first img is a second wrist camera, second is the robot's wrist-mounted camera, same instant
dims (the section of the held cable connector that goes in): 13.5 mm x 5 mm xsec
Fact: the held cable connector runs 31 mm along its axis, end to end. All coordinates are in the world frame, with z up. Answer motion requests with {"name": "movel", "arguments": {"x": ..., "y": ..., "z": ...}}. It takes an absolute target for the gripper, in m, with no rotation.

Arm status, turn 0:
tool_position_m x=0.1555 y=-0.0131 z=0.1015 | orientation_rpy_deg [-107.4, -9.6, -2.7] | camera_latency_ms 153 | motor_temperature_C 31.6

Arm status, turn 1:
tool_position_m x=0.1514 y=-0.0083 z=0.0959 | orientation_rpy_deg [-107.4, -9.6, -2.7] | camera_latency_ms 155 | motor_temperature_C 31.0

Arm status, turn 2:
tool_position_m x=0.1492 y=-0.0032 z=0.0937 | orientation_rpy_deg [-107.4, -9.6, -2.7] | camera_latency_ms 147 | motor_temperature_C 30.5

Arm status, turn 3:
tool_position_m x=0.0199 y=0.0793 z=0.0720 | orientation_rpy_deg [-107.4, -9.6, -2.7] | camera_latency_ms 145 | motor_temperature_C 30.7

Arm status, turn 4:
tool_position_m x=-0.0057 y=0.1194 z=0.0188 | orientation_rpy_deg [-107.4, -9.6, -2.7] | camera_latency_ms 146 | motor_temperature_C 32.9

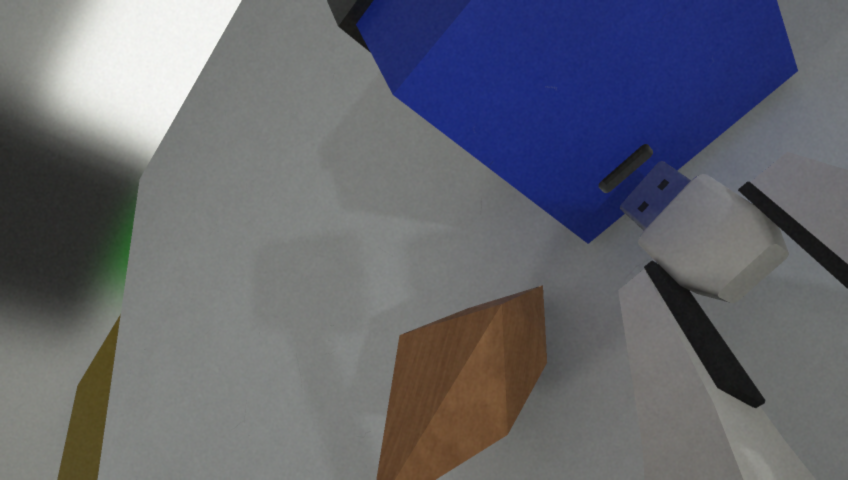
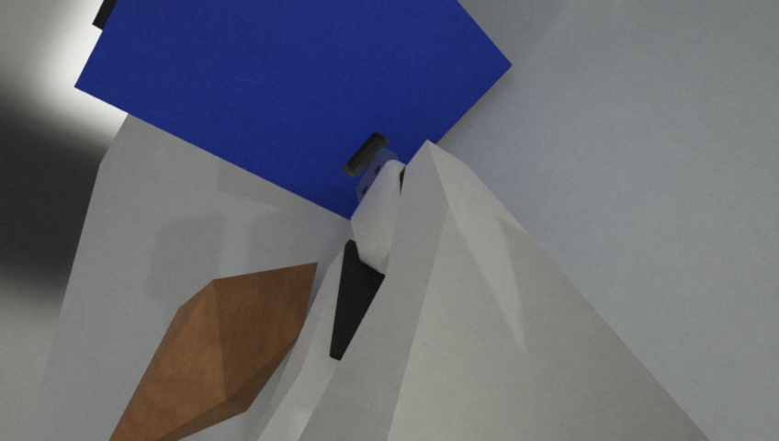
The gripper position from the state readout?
x=-0.0057 y=0.1194 z=0.0188
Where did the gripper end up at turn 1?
x=0.1514 y=-0.0083 z=0.0959
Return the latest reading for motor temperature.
32.9 C
